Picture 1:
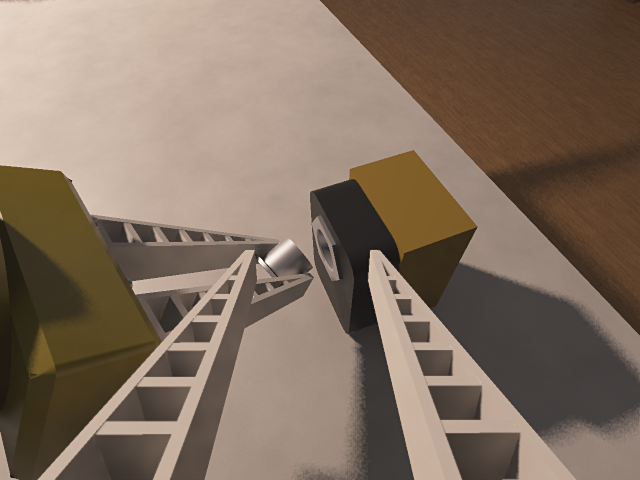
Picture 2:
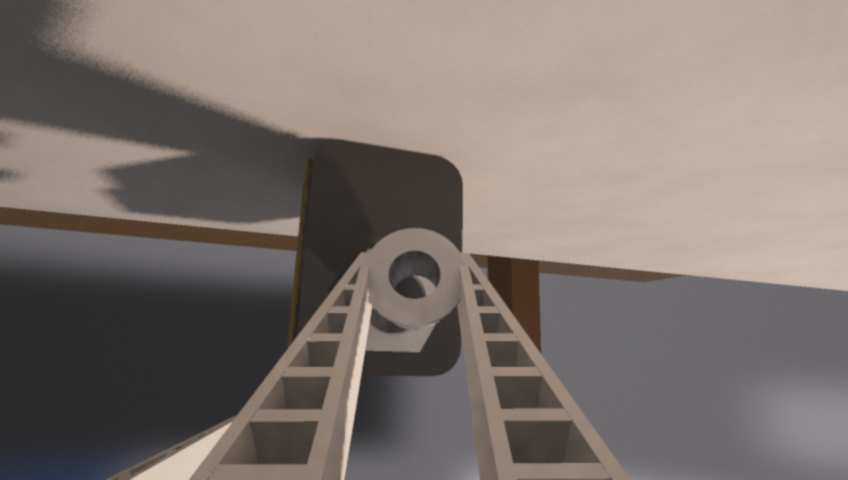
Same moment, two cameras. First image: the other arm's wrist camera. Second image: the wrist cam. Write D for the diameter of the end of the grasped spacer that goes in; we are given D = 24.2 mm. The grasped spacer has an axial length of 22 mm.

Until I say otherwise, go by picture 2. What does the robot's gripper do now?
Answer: Tilt the grasped spacer's back end 19° down in the image and 12° away from the camera, pivoting on its leading end. Move the grasped spacer 1.4 mm up in the image and 3.8 mm towards the camera. Then guide it straight in.
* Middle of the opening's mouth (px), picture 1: (324, 250)
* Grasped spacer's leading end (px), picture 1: (299, 252)
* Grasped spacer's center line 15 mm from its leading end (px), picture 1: (280, 269)
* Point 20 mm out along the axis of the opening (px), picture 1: (293, 260)
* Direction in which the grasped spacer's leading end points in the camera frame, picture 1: [0.75, -0.64, 0.17]
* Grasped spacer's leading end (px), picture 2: (415, 297)
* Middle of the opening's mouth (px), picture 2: (393, 300)
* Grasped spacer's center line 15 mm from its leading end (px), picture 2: (414, 281)
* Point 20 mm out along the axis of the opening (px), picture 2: (408, 294)
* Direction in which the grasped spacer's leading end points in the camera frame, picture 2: [-0.01, 0.44, 0.90]
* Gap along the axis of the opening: 14.6 mm
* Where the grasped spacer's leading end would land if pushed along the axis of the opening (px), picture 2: (403, 300)
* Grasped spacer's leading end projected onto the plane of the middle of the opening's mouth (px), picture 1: (322, 245)
